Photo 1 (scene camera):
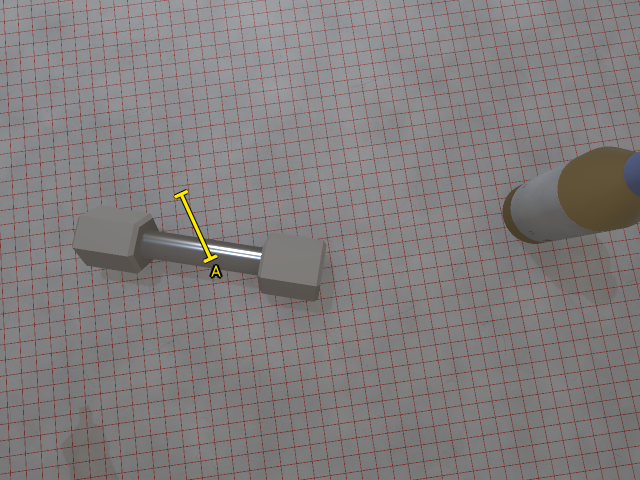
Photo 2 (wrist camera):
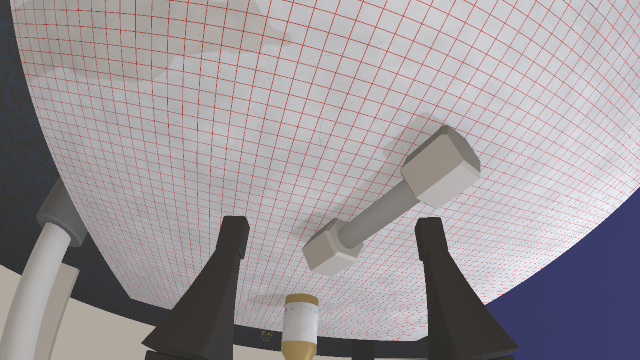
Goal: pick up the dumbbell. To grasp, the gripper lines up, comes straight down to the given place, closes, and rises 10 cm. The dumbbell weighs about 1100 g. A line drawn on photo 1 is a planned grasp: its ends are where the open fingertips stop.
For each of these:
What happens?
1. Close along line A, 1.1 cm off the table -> A finger hits the dumbbell on the way in.
